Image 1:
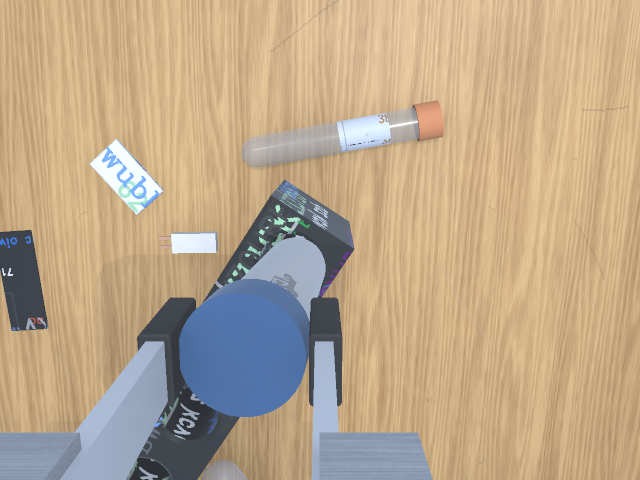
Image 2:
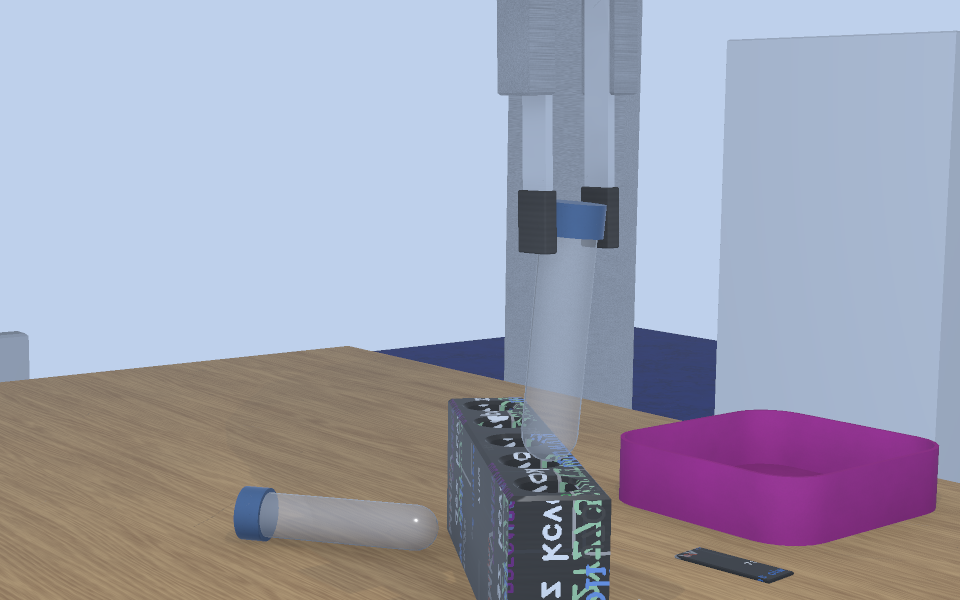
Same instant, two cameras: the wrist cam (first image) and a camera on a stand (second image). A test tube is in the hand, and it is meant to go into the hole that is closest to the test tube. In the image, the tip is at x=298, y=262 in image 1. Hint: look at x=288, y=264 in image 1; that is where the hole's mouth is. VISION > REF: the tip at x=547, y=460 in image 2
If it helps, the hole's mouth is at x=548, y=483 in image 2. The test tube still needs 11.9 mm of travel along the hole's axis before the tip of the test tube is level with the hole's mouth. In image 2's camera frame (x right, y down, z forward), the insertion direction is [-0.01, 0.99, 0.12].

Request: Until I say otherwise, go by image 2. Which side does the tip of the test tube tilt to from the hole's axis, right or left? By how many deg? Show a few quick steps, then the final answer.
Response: Tip at x=547, y=460
50 mm back along its center line: x=558, y=344
If it were straight, that would be at x=549, y=343
The difference has a component of 9.0 px right
At about 2.38 px/mm, that's 9.0 / 2.38 = 3.8 mm
Its back end leans asin(3.8 / 50) = 4° that way, so its tip points left
Answer: left, 4°
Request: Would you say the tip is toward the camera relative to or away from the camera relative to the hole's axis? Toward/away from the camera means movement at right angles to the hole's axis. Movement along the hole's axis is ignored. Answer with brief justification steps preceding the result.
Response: Image 2: tip at x=547, y=460, hole at x=548, y=483
Image 1: tip at x=298, y=262, hole at x=288, y=264
Let g be the gap along the axis, d the offset away from image 2's camera, and s the offset to the right in image 2
s ≈ -0.9 mm
In image 2 it looks 10.0 mm out along the axis: 0.97 g + 0.24 d = 10.0
In image 1 it looks -2.2 mm out along the axis: 0.25 g + 0.87 d - 0.43 s = -2.2
Solving: g = 11.9 mm, d = -6.4 mm
Answer: toward
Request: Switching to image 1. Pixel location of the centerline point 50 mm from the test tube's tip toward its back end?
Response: x=280, y=291
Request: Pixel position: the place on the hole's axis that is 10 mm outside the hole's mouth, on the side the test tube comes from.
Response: x=286, y=270
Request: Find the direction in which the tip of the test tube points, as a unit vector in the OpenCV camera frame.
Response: [0.08, -0.15, 0.99]
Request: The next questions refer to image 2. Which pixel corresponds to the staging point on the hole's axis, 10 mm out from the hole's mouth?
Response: x=549, y=461
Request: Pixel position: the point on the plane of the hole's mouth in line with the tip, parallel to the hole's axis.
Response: x=546, y=487
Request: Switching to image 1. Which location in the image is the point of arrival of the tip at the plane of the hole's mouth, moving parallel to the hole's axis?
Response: x=300, y=255
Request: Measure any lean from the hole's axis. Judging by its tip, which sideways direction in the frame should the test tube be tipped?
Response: Left
